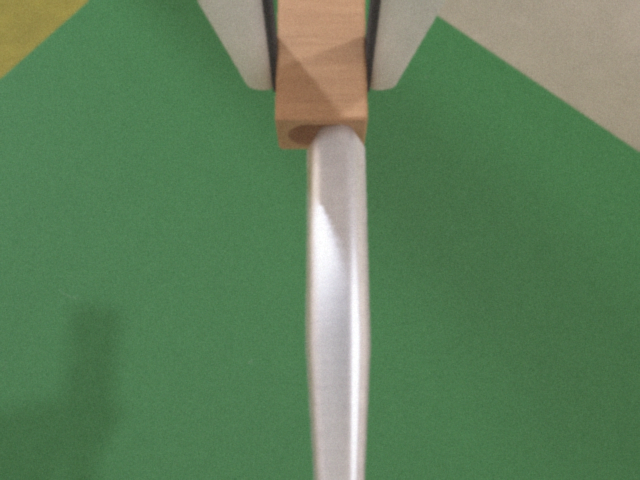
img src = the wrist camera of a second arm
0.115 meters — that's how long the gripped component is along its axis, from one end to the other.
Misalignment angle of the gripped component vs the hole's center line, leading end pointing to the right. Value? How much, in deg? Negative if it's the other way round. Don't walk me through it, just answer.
-0.1
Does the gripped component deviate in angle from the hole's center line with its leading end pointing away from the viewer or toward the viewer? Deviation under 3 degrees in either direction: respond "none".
away
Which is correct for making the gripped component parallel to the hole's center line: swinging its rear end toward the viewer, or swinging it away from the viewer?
away
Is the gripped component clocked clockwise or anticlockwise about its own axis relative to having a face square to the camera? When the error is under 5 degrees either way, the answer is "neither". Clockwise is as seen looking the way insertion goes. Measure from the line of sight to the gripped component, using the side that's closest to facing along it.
anticlockwise
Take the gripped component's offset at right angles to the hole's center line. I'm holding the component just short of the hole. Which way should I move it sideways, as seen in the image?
Left.
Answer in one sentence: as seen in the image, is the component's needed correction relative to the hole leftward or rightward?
Its needed correction is leftward.
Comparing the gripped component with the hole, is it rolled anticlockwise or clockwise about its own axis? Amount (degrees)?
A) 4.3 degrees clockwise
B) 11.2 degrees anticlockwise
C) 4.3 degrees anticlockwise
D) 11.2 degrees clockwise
B
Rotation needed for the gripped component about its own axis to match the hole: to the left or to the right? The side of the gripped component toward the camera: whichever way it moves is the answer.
right
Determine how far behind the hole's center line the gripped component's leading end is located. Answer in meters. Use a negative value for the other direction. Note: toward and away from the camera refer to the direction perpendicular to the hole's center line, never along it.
-0.002
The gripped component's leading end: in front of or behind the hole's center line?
in front
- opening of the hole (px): [321, 135]
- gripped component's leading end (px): [335, 131]
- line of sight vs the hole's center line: 63.2 degrees
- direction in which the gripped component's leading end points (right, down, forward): [0.00, -0.92, 0.38]
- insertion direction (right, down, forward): [0.00, -0.95, 0.30]
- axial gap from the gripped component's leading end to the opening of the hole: 0.000 m
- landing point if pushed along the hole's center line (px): [335, 129]
